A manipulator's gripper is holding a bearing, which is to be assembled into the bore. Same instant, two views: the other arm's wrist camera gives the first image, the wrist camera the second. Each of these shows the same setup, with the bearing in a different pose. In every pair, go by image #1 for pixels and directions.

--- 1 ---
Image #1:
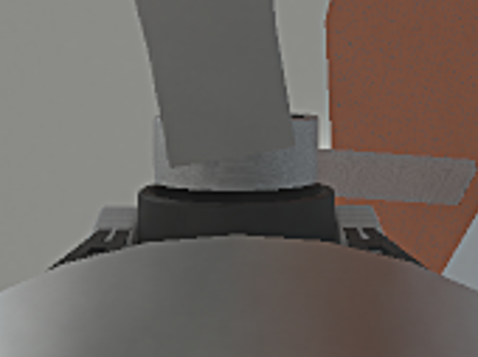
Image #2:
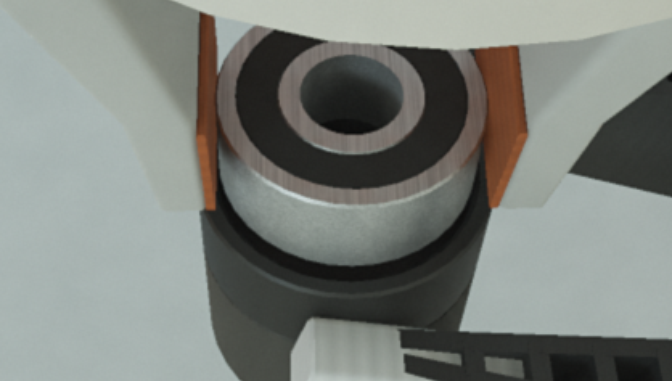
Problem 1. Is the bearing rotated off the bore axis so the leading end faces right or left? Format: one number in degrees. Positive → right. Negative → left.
0.0
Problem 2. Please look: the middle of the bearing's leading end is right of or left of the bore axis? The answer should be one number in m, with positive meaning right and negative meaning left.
0.000
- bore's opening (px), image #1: [236, 189]
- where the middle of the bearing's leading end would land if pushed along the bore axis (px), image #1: [236, 189]

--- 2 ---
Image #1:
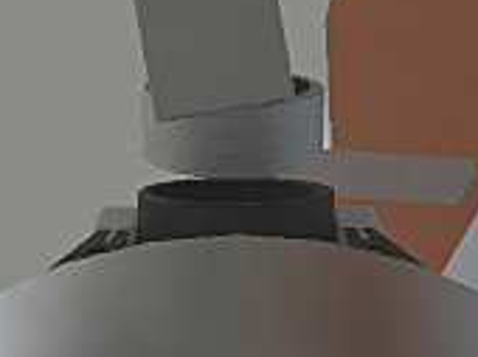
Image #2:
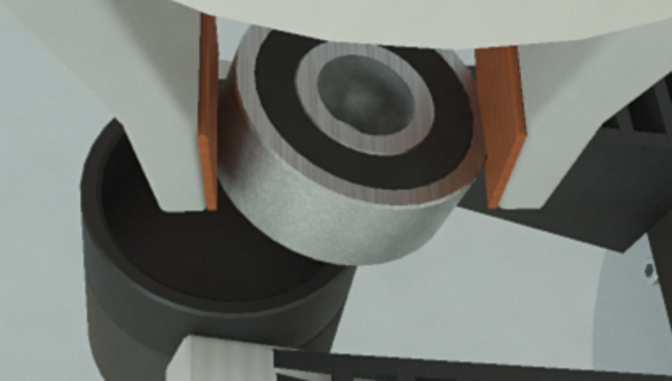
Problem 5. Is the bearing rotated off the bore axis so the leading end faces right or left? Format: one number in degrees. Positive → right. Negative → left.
-0.5
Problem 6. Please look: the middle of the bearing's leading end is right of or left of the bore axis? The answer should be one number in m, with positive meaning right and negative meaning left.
-0.001
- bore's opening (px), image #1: [236, 189]
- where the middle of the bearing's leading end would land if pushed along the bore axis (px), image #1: [233, 199]

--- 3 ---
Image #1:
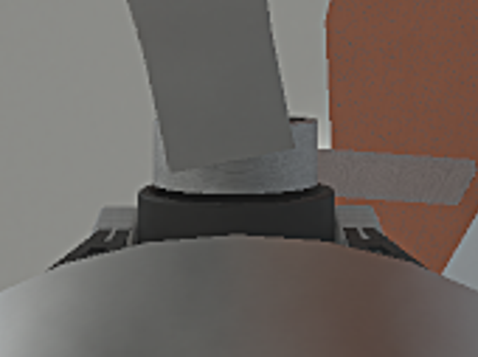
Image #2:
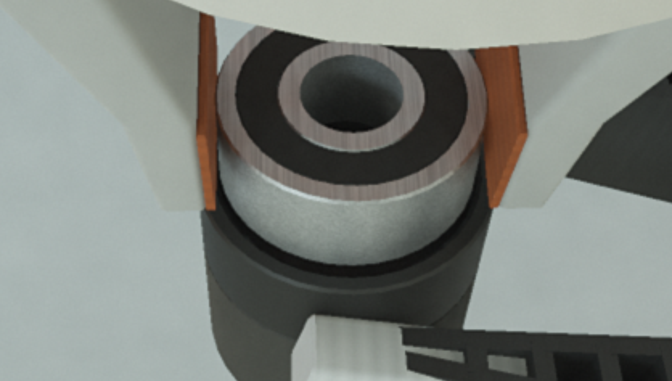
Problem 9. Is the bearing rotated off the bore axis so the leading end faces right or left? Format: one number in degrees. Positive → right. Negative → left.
0.0
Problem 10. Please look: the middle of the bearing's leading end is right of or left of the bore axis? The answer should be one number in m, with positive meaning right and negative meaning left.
0.000
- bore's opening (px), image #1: [236, 189]
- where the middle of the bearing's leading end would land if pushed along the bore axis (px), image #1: [236, 189]

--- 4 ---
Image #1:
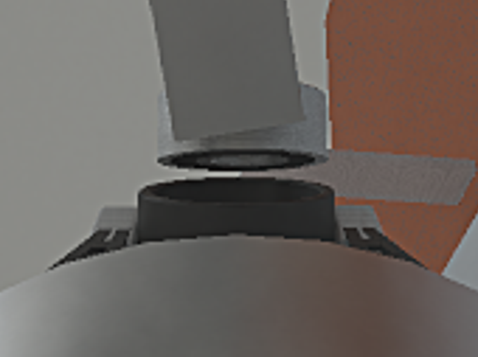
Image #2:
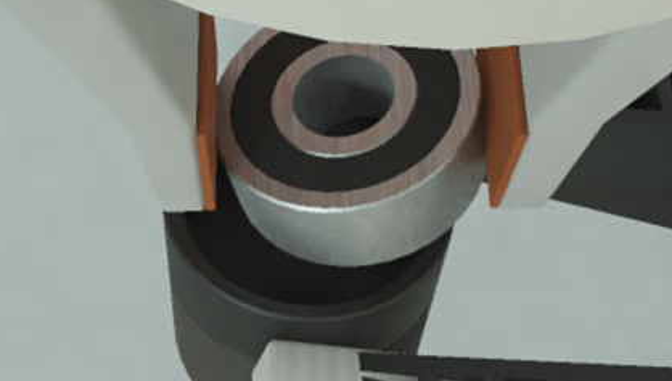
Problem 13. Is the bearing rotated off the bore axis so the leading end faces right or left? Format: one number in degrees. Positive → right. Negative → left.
0.2
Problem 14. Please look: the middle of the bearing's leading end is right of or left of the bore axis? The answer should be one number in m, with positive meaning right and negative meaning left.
0.001
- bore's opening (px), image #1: [236, 189]
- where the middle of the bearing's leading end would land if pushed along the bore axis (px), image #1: [242, 193]
